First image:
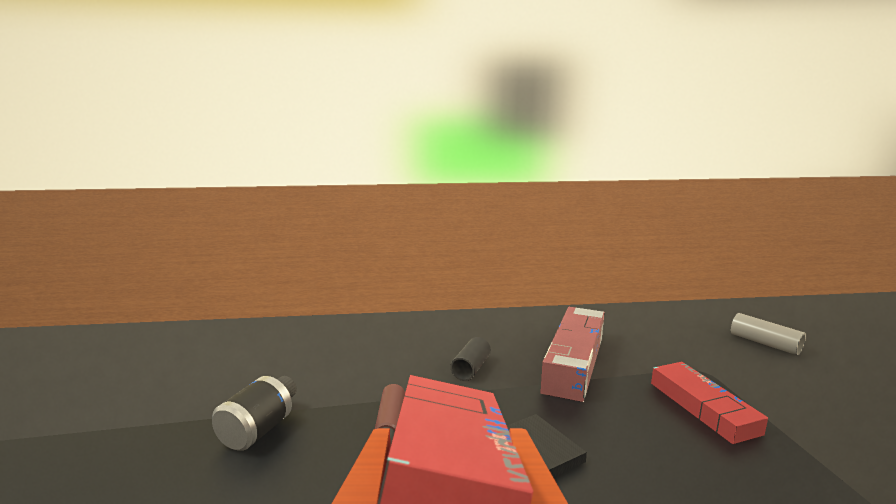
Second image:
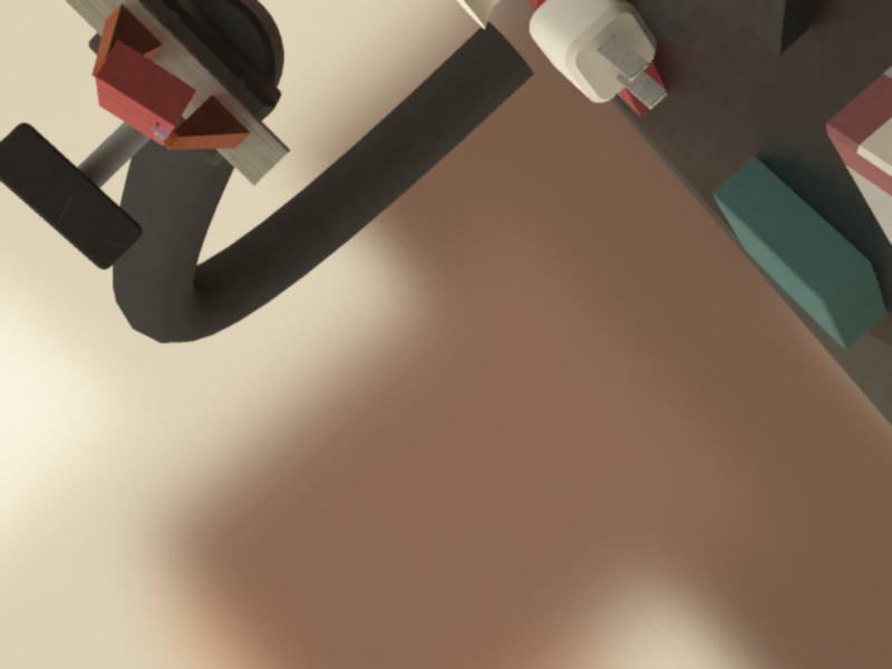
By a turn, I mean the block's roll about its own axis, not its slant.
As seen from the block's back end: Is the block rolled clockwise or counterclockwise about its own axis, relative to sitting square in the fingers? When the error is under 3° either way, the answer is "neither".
Clockwise
